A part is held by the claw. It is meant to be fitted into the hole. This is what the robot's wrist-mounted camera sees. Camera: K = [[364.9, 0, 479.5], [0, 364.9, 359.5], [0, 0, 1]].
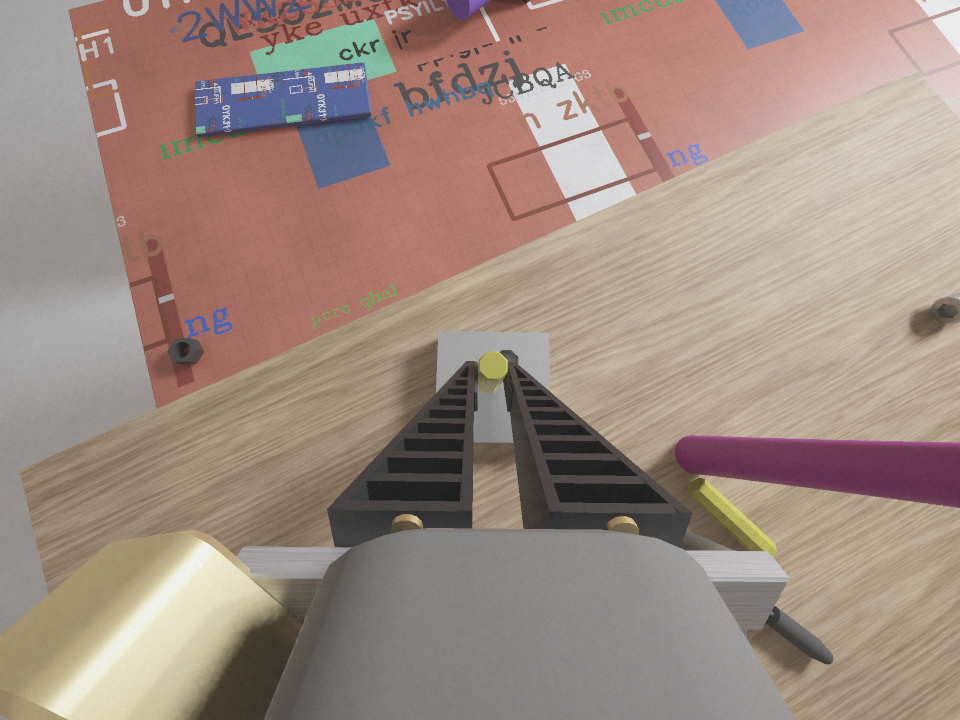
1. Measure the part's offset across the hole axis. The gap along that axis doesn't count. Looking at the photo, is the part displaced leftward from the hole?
Yes

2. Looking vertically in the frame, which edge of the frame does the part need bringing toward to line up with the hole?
The top edge
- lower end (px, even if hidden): [487, 382]
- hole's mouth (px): [506, 361]
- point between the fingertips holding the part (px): [490, 370]
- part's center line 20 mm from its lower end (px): [489, 376]
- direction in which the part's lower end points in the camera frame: [-0.02, 0.20, 0.98]

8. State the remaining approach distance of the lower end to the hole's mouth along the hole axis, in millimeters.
Can't tell exactly from nearly end-on: roughly 0 to 18 mm. A side view would settle it.
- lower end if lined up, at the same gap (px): [508, 357]
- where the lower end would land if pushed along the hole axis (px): [487, 385]
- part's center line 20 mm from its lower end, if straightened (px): [489, 375]
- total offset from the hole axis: 15.9 mm
